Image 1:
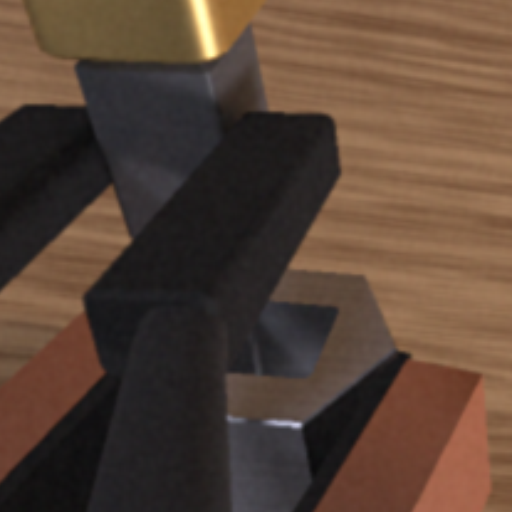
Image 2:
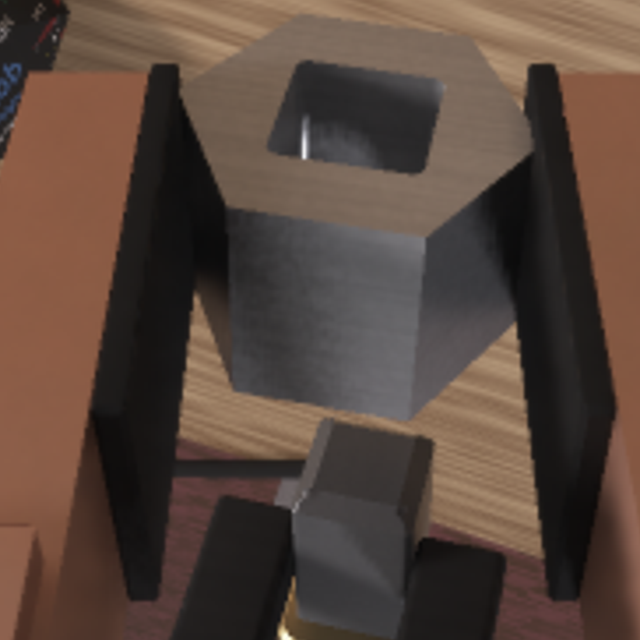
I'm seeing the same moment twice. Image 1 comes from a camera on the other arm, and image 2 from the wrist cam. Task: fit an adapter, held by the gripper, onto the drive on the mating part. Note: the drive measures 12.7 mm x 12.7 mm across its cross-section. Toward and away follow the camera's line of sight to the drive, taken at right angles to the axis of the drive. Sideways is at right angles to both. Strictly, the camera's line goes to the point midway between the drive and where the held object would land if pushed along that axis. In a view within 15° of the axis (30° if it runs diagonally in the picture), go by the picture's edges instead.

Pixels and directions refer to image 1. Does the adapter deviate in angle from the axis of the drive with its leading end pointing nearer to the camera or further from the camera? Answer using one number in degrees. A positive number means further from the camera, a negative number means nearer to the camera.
-2
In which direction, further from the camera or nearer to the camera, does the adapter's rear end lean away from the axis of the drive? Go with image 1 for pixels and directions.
further
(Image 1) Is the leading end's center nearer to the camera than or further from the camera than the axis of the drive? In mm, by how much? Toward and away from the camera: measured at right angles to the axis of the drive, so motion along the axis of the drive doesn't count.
2 mm further
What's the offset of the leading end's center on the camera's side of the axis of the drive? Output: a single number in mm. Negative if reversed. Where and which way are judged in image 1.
-2
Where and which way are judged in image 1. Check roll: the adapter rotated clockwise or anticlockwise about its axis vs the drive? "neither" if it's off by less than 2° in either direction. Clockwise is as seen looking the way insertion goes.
anticlockwise
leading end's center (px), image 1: [274, 337]
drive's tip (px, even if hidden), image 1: [213, 219]
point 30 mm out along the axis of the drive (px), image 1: [262, 406]
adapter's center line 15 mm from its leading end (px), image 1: [290, 417]
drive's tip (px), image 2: [364, 462]
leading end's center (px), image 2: [349, 300]
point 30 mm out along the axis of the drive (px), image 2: [366, 251]
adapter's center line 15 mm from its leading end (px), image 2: [354, 179]
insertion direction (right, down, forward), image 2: [0.00, 0.73, 0.68]
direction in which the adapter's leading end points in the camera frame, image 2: [-0.04, 0.73, 0.68]
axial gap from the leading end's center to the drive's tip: 20 mm
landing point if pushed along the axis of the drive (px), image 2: [349, 437]
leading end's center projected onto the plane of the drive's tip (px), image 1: [242, 205]
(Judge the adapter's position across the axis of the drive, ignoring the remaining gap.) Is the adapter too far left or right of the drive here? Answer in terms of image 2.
left
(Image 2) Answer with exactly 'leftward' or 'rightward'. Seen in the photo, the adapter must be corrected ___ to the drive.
rightward
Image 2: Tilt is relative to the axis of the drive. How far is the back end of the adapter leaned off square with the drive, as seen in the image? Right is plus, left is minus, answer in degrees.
2°
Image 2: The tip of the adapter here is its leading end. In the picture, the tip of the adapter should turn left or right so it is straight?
right
